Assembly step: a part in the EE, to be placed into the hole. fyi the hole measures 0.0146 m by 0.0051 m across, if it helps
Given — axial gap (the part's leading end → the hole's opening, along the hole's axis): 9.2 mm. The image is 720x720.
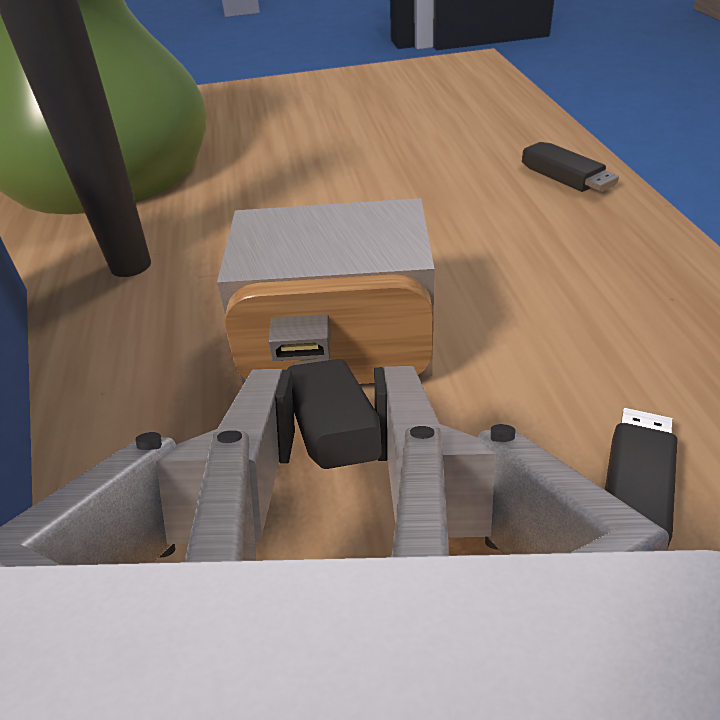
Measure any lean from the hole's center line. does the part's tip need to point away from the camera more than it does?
no

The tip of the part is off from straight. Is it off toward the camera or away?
away

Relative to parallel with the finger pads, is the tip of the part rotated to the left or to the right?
Left

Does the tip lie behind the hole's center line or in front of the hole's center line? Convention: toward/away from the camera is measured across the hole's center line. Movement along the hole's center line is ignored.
In front

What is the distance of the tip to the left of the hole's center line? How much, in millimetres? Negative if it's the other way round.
-3.9

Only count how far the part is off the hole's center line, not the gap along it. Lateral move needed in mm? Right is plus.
-3.9 mm

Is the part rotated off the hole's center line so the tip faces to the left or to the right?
Left

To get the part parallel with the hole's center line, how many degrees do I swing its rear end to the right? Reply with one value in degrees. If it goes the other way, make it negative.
-10
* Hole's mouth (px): (299, 350)
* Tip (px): (311, 366)
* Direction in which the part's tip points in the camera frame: [-0.23, -0.35, 0.91]
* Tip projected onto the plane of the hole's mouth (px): (312, 346)
